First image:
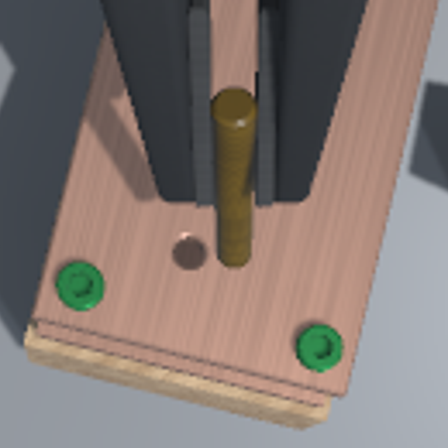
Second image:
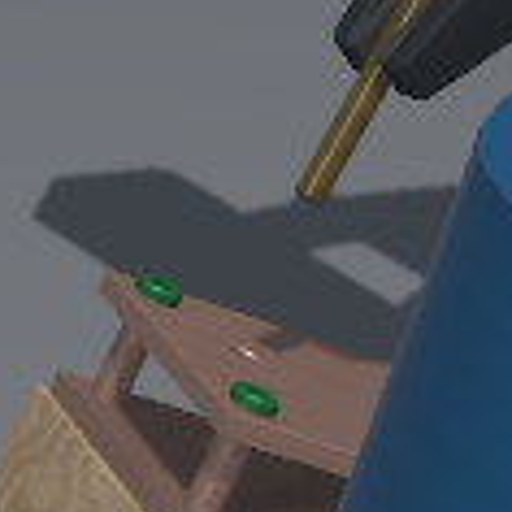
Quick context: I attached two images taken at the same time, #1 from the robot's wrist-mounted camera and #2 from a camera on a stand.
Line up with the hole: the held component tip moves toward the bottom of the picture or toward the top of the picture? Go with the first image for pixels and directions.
Up

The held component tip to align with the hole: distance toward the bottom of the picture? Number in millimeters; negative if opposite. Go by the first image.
-6

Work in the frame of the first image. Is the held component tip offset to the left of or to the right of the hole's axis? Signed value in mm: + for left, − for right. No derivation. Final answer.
-3

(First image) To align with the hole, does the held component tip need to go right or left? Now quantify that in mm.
3 mm left

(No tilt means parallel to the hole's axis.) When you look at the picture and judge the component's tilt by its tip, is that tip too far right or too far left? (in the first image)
The tip is too far right.

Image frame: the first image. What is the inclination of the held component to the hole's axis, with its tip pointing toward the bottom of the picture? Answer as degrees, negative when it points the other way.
12

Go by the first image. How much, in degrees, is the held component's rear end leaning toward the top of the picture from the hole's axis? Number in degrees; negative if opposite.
12

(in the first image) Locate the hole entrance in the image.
[189, 251]

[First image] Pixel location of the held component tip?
[233, 253]

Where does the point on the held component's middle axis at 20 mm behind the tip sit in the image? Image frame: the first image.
[233, 172]

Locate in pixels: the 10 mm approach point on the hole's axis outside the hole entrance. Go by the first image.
[196, 235]

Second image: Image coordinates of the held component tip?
[307, 199]

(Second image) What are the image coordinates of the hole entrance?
[246, 355]

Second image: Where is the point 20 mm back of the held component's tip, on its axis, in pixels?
[380, 69]

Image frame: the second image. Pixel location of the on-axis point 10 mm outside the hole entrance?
[277, 291]

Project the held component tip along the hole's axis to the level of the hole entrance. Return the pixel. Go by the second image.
[229, 359]

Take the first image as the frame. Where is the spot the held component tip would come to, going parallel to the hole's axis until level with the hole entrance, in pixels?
[211, 291]

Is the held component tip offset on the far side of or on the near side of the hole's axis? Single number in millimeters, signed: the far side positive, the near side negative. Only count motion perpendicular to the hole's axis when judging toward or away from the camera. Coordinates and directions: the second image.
-6
